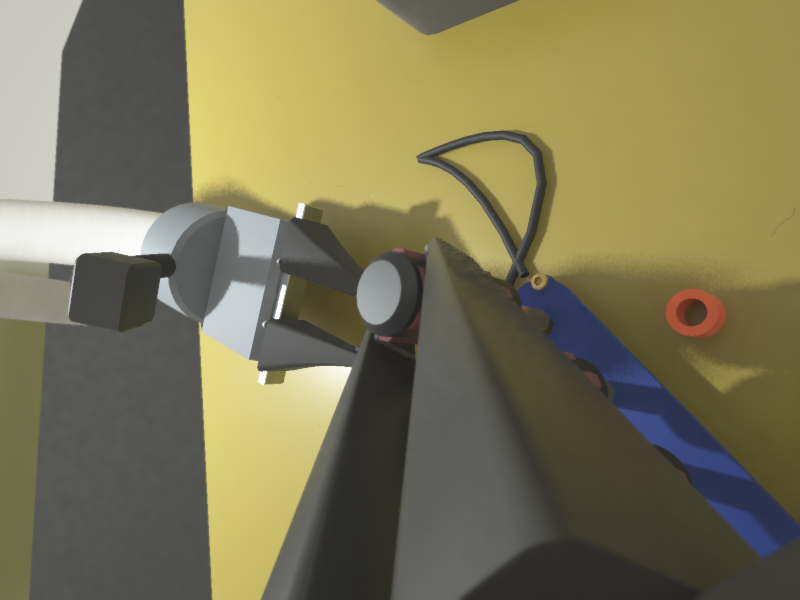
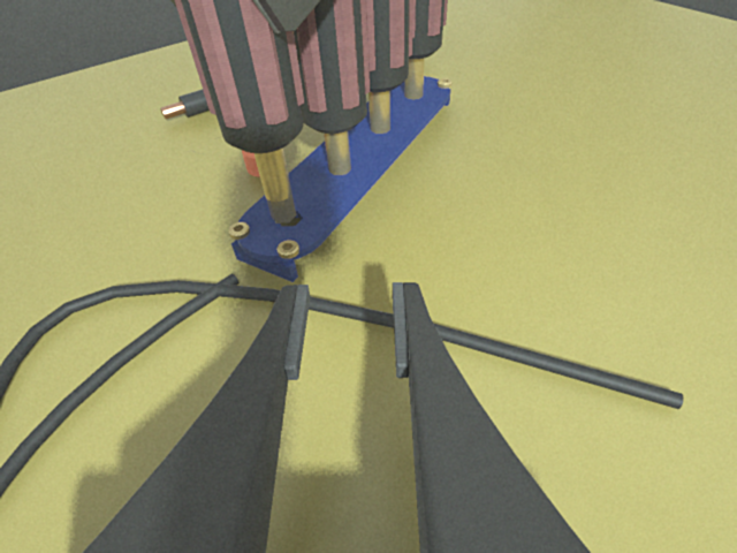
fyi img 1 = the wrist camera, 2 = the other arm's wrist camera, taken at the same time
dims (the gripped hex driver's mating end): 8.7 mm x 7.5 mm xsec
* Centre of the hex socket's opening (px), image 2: x=289, y=218
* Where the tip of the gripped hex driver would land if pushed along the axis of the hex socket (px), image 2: x=284, y=220
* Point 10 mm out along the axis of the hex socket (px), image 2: x=284, y=195
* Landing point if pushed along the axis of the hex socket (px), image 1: x=542, y=321
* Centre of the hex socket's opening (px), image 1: x=543, y=325
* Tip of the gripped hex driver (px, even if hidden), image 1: x=541, y=320
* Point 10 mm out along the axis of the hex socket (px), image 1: x=529, y=323
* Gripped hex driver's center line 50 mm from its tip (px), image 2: x=249, y=68

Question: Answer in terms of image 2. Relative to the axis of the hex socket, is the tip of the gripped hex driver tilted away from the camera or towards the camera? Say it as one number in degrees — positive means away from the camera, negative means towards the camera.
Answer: 0

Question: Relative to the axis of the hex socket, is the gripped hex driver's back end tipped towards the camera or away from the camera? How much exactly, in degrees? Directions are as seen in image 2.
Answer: 0°
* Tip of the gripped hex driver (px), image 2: x=284, y=217
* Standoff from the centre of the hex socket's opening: 0.14 cm
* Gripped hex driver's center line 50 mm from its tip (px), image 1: x=461, y=306
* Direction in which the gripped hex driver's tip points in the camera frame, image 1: [0.70, 0.12, 0.70]

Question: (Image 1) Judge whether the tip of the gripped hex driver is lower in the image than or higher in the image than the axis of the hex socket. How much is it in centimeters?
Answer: Higher, 0.17 cm

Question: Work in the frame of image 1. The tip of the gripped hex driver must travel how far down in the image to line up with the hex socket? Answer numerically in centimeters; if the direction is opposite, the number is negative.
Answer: 0.17
